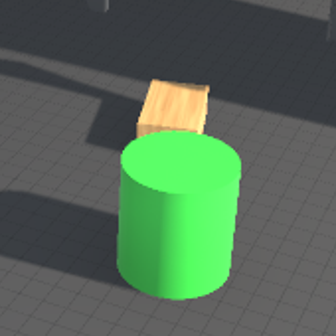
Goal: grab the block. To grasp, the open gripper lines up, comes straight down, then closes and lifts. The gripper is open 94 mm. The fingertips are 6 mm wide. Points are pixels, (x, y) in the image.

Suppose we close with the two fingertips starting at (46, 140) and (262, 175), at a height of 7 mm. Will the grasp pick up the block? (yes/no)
no
